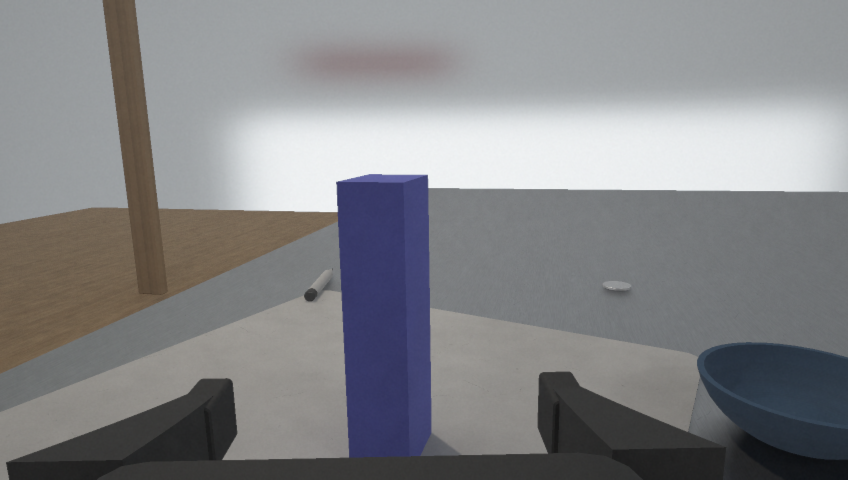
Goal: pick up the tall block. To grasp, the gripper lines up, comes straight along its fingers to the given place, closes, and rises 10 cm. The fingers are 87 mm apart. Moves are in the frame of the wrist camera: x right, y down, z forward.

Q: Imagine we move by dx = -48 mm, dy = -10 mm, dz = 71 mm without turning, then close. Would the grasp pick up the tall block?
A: No.

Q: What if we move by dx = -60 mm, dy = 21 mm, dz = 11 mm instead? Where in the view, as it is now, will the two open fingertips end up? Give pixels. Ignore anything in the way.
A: (51, 464) and (335, 458)

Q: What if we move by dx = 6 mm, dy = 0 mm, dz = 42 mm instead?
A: (291, 372) and (530, 367)

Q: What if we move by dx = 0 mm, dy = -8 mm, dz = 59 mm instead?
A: (286, 340) and (507, 336)
